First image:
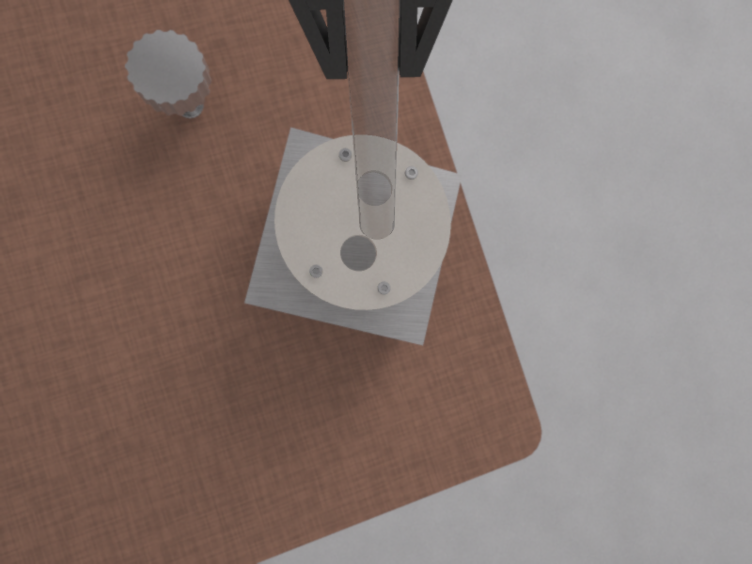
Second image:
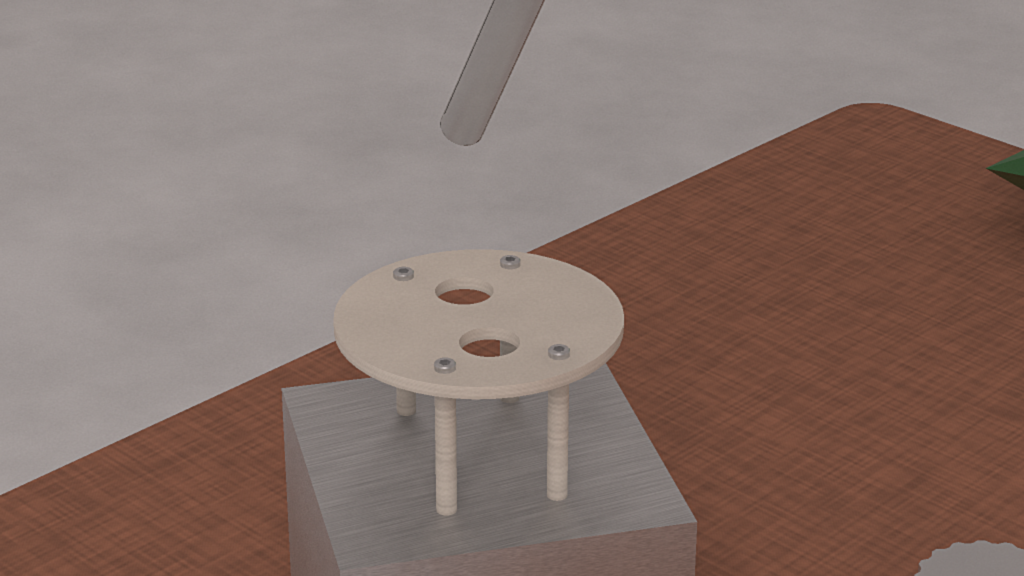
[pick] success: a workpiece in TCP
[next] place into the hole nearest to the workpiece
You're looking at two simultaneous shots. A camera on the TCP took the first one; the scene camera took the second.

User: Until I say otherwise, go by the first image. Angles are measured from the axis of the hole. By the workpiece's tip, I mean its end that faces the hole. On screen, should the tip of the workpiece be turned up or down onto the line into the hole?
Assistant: up
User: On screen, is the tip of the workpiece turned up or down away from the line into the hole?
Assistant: down
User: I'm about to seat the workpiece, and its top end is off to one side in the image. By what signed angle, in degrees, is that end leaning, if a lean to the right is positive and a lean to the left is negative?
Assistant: -7°
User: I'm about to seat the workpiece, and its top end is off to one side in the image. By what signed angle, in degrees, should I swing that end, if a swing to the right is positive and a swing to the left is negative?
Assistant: 7°
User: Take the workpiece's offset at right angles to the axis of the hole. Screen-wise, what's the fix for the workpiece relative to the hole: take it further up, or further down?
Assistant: Take it further down on the screen.
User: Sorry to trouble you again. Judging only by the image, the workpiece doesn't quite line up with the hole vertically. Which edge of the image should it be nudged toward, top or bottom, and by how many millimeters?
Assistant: Bottom, 3 mm
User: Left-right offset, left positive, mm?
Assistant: -2 mm
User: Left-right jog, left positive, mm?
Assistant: 2 mm
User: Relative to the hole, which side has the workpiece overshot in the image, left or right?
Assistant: Right
